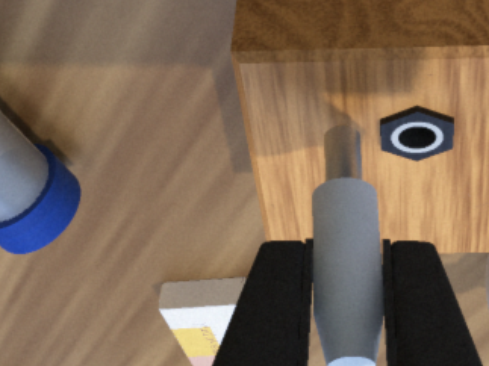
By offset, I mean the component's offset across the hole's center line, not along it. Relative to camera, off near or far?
Near
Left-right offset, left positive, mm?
11.4 mm
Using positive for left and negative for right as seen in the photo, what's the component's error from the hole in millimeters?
+11.4 mm
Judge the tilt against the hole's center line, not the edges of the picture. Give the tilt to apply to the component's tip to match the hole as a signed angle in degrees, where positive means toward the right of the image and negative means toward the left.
+2°
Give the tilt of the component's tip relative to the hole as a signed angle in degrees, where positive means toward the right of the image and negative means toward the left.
-2°
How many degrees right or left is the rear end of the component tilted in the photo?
2° right.
